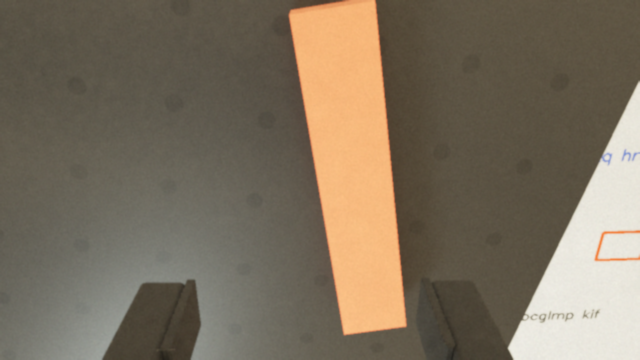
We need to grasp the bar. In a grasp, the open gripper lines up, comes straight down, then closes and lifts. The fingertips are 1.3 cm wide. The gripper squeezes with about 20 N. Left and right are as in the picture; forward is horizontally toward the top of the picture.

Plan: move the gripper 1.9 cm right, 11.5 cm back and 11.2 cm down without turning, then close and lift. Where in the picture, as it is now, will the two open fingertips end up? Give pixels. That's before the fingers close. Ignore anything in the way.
[301, 331] and [389, 331]

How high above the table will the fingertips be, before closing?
1.5 cm

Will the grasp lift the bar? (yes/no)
no

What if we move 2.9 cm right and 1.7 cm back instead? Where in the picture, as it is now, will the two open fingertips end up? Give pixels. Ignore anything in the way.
[330, 357] and [532, 354]

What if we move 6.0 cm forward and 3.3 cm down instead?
[200, 0] and [410, 2]

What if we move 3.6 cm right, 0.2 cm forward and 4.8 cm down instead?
[344, 196] and [497, 196]

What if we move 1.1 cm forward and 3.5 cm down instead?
[221, 188] and [394, 187]

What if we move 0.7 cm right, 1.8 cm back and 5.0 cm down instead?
[257, 246] and [402, 245]

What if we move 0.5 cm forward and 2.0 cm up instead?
[170, 355] and [444, 352]
